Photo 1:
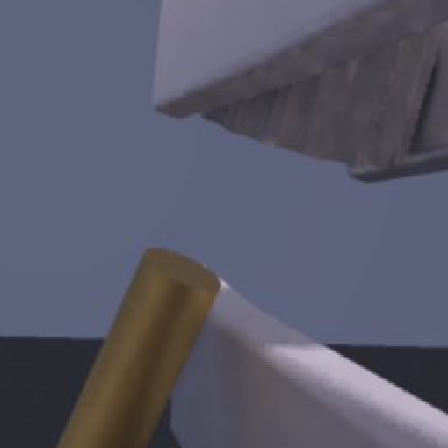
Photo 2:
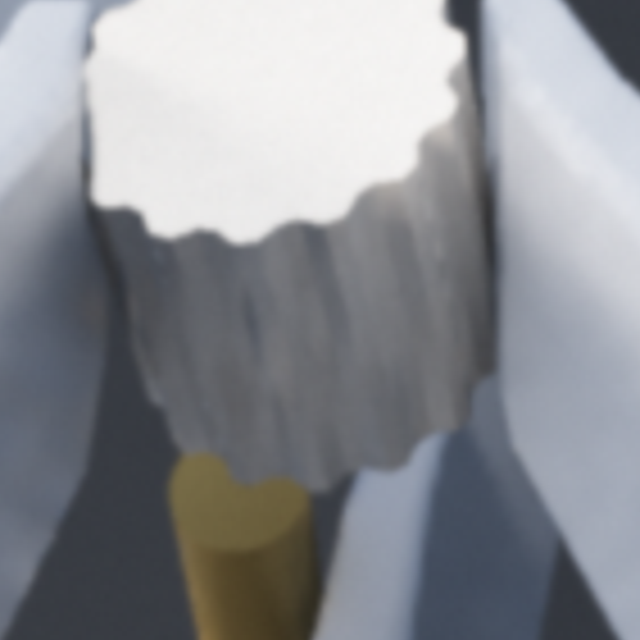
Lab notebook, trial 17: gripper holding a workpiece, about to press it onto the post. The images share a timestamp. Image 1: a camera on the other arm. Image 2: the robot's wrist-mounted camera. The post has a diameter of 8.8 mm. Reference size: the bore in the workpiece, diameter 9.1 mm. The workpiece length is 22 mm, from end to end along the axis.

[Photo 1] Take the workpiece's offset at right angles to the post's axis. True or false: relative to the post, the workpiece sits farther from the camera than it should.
True
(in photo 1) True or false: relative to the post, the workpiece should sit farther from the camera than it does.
False
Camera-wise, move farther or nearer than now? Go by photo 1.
Nearer
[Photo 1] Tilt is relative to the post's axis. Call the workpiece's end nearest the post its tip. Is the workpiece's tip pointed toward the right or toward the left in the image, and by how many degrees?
Toward the right, 9°
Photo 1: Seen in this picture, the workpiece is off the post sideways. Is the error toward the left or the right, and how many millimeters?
Toward the right, 5.0 mm
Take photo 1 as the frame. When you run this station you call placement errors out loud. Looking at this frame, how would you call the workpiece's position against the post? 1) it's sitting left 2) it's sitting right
2
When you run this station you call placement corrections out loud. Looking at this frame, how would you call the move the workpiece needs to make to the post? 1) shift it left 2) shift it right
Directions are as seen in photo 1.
1
